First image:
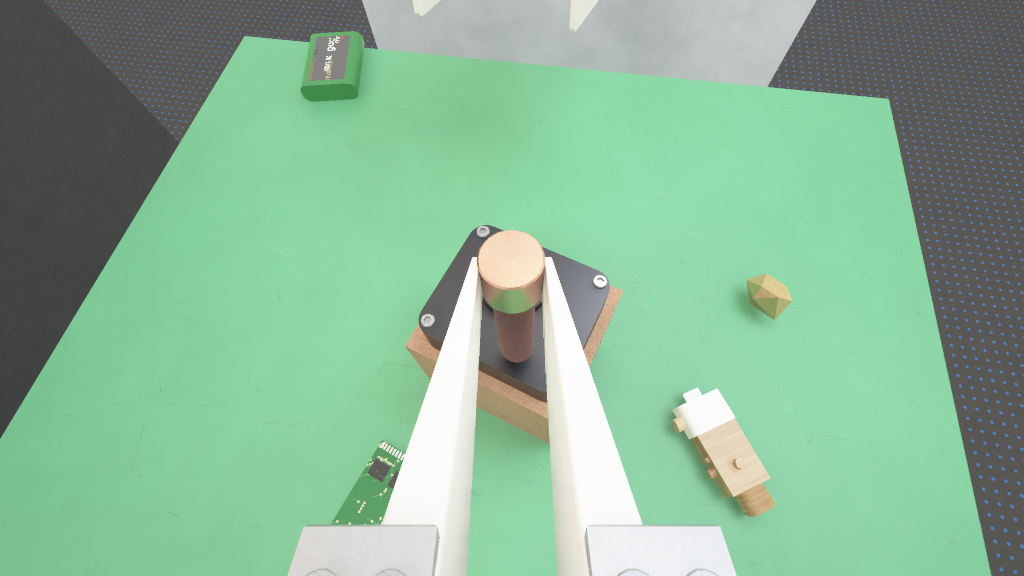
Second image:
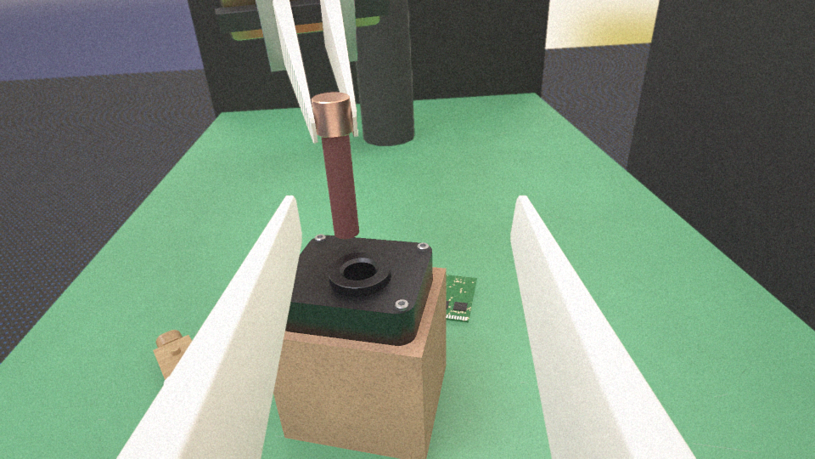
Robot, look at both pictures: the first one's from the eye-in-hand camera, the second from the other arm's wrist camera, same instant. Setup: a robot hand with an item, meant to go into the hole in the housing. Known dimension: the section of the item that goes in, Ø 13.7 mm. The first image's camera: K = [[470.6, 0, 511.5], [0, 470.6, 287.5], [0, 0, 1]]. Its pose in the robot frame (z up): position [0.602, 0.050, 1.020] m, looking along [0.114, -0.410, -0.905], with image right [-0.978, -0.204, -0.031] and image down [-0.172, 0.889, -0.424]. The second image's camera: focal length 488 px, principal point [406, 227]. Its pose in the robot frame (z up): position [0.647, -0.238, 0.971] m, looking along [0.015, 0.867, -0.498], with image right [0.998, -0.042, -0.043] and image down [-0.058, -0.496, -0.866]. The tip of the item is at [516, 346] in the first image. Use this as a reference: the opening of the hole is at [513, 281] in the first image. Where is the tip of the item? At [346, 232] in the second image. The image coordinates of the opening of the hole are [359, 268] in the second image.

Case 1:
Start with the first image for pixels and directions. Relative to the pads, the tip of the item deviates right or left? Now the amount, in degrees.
Right, 2 deg
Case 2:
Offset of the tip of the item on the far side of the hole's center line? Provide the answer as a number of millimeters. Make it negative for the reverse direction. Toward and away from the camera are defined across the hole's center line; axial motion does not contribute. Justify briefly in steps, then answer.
The first image: tip at [516, 346], hole at [513, 281]
The second image: tip at [346, 232], hole at [359, 268]
Let g be the gap along the axis, d the offset away from the first image's camera, and s the offset to the right in the first image
s ≈ -0.4 mm
In the first image it looks -26.0 mm out along the axis: 0.44 g + 0.9 d = -26.0
In the second image it looks 20.4 mm out along the axis: 0.83 g - 0.55 d - 0.09 s = 20.4
Solving: g = 4.1 mm, d = -30.9 mm
Answer: -30.9
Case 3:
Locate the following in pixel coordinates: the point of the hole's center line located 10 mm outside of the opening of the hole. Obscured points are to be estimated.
[512, 271]
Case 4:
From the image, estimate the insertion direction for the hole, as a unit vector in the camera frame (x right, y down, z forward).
[0.03, 0.42, 0.91]
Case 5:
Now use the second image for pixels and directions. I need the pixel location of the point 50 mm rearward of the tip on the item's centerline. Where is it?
[336, 145]
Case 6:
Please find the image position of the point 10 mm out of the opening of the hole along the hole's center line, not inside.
[357, 251]
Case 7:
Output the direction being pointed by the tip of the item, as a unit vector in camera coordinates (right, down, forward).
[0.04, 0.87, 0.50]
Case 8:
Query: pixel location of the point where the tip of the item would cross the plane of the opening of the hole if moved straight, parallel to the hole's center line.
[347, 238]
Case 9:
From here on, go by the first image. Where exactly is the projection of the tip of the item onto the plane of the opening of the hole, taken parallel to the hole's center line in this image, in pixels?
[517, 348]
